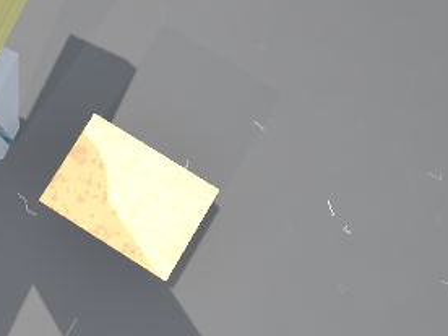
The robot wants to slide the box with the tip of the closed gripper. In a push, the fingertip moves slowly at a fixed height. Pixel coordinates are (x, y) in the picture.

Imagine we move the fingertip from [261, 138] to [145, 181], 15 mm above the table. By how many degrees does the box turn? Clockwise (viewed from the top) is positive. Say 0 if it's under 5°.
0
